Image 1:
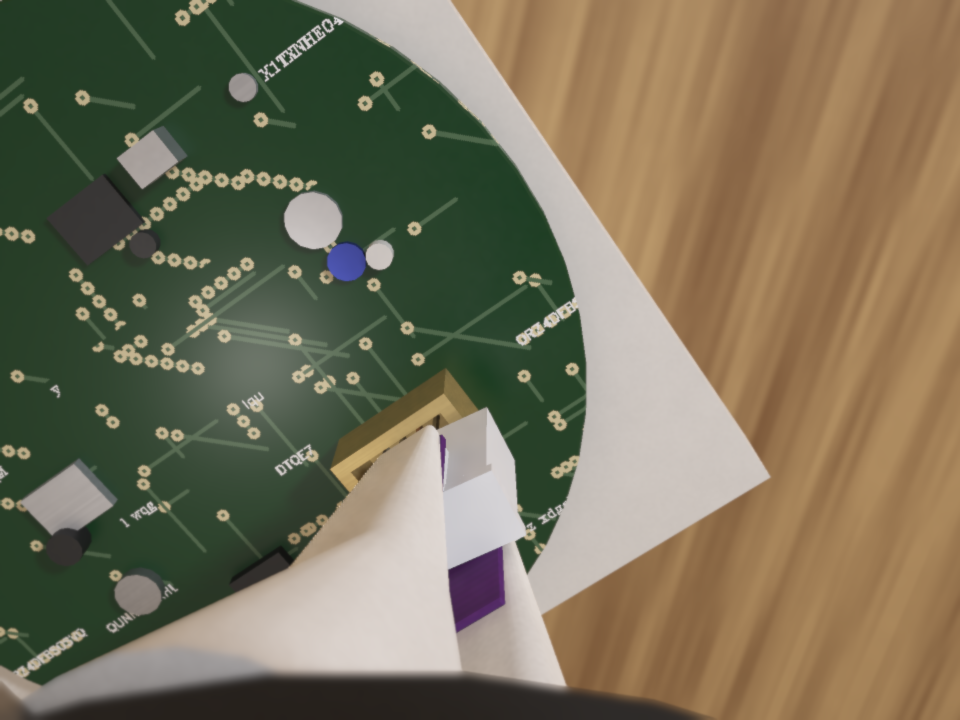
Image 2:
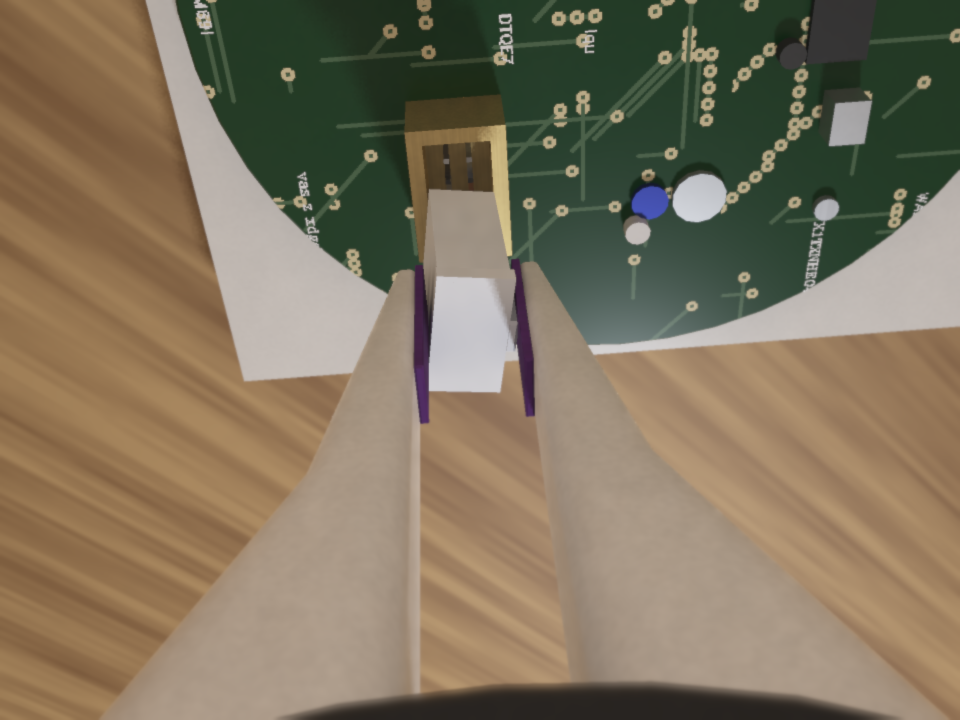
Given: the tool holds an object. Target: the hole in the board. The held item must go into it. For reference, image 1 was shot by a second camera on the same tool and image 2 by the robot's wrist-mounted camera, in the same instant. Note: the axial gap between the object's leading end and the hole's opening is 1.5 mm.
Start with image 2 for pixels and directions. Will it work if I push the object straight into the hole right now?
No. Tilt the object's rear end 2 degrees left, pivoting on its leading end. Roll it 9 degrees counterclockwise, as seen from its rear end. Shift the object 0.8 mm right and 5.6 mm closer to the camera. Then push it straight in.

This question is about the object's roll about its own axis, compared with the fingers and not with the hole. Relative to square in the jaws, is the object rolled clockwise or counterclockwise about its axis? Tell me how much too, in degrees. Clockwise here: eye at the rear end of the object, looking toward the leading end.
clockwise, 8 degrees

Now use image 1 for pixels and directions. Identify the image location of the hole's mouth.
(414, 466)

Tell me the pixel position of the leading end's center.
(450, 455)

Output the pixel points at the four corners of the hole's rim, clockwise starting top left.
(350, 472), (440, 412), (478, 461), (389, 518)

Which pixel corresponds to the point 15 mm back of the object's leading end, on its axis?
(446, 504)

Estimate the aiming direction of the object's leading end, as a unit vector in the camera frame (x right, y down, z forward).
[0.00, -0.30, 0.96]

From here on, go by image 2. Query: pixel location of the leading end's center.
(456, 239)

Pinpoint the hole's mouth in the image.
(460, 196)

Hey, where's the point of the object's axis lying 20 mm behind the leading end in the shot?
(468, 326)

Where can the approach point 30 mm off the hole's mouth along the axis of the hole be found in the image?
(468, 327)

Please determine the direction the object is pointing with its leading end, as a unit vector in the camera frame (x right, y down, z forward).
[-0.09, -0.60, 0.79]

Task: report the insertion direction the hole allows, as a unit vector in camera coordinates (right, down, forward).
[-0.05, -0.60, 0.80]

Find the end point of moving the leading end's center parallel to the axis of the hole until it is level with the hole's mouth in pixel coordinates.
(456, 233)

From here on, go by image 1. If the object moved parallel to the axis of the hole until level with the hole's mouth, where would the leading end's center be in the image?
(451, 450)

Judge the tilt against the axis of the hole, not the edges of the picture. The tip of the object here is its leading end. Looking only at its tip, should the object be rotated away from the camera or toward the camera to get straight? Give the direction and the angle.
Toward the camera, 2°
